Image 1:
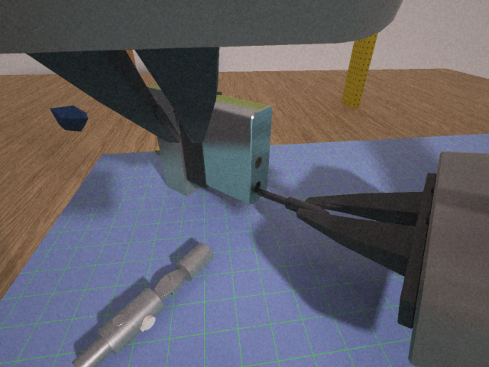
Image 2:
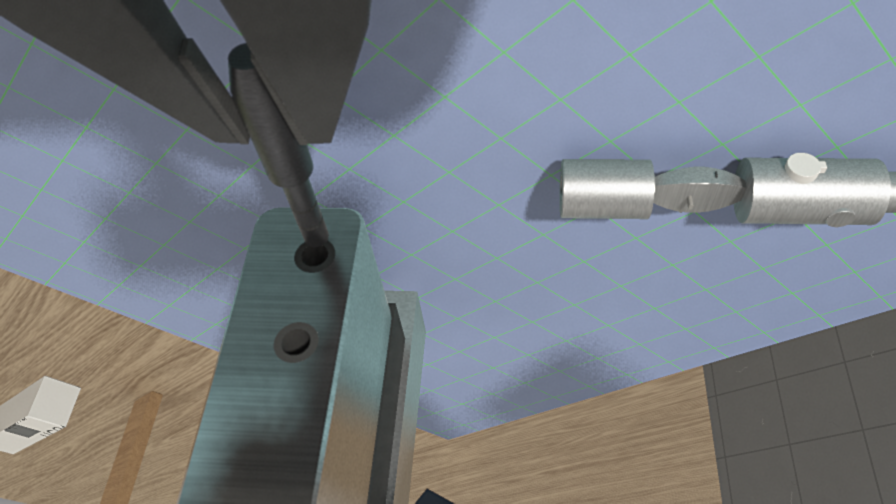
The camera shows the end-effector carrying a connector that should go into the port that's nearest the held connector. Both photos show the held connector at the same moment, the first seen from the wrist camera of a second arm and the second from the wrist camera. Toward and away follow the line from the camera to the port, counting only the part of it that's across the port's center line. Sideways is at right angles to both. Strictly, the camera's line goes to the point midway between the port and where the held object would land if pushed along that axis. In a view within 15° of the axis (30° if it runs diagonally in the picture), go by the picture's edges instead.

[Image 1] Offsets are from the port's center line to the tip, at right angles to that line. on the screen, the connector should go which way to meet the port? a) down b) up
b
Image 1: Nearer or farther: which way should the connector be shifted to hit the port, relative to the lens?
Nearer
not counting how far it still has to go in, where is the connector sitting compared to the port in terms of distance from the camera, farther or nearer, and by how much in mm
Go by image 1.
farther, 3 mm
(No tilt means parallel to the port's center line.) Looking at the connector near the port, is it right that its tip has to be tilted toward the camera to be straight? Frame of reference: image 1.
Yes
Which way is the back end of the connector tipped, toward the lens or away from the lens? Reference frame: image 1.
Toward the lens
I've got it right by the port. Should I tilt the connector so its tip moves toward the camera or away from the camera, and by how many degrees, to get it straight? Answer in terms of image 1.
Tip toward the camera, 5°
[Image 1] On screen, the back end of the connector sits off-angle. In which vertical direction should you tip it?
Down
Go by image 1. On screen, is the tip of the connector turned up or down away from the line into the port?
down
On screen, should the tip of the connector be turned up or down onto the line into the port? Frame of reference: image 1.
up
